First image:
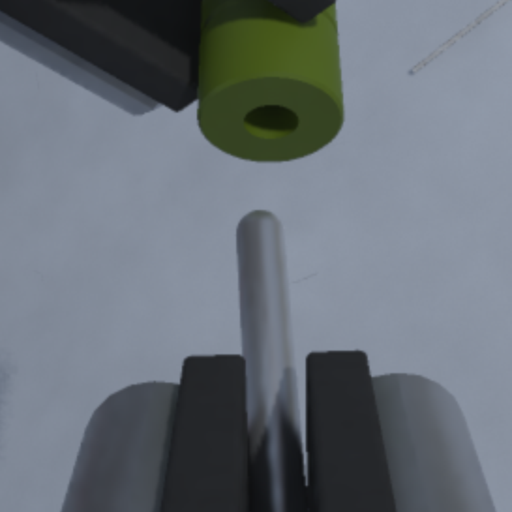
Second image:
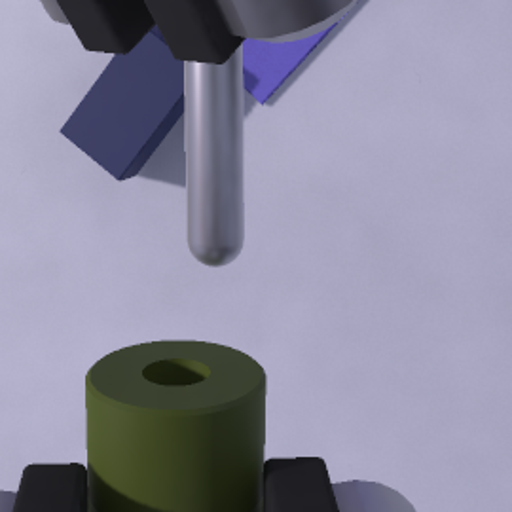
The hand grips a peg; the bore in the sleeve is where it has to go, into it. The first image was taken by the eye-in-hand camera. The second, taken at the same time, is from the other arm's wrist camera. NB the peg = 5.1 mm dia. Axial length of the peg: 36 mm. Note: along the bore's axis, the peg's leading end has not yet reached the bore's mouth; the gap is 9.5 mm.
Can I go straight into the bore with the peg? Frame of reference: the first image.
Not yet. Tilt the peg's tail end 3° to the left, pivoting on its tip. Shift the peg 1.5 mm to the right and 3.6 mm toward the viewer. Then slide it straight in.
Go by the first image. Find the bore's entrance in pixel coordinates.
(271, 122)
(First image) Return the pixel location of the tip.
(258, 213)
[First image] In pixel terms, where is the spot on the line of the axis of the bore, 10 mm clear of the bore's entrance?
(272, 198)
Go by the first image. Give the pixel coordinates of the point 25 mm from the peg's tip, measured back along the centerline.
(275, 451)
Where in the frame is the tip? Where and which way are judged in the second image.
(216, 265)
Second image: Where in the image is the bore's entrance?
(176, 371)
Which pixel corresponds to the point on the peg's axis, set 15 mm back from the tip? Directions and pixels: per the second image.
(213, 97)
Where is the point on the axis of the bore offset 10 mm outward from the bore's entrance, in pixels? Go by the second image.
(175, 265)
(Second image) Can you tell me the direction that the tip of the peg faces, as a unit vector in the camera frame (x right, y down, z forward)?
[0.01, 0.99, 0.17]
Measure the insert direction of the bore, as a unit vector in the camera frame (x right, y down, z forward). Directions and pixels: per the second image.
[-0.01, 0.98, 0.22]
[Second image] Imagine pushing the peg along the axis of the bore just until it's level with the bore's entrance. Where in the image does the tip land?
(215, 365)
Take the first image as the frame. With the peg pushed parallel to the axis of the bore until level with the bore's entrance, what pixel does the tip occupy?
(258, 141)
